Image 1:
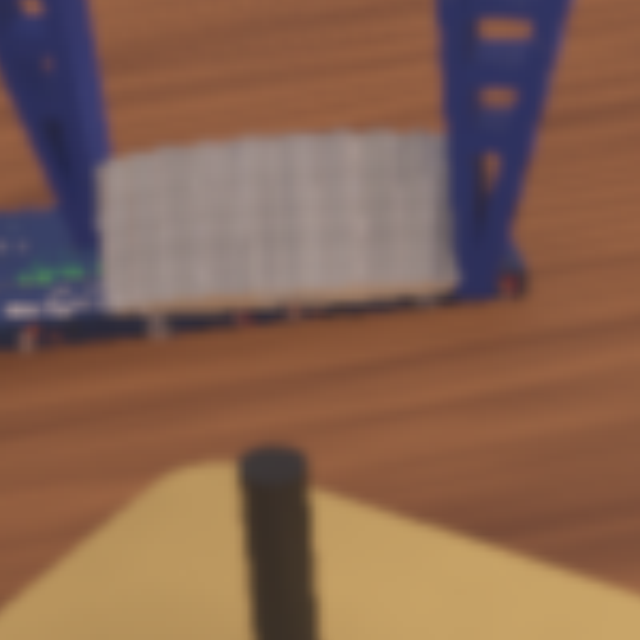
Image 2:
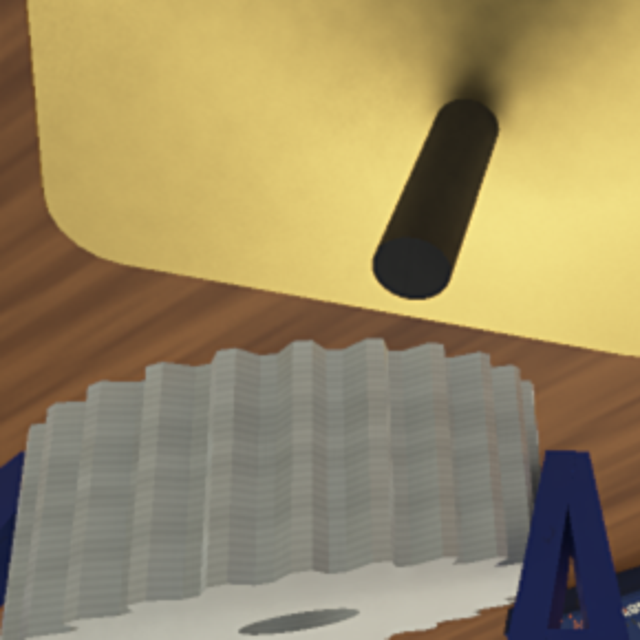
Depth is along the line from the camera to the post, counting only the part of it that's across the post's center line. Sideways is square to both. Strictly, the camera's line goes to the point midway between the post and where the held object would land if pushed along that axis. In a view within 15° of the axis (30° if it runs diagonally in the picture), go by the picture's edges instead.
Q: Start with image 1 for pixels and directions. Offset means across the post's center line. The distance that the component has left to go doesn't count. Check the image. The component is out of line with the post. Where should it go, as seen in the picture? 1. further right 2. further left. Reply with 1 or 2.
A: 2
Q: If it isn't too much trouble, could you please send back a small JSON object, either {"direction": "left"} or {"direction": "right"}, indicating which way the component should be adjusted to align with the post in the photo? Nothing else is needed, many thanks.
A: {"direction": "left"}
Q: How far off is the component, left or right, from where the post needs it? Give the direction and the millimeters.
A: 3.6 mm right
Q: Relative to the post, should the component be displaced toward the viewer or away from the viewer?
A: Away from the viewer
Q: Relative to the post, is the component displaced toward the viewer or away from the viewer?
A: Toward the viewer
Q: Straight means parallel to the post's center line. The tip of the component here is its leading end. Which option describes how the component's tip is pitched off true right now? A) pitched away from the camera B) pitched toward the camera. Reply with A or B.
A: B
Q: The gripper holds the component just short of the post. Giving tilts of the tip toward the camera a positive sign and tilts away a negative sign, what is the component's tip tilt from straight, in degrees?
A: +31°
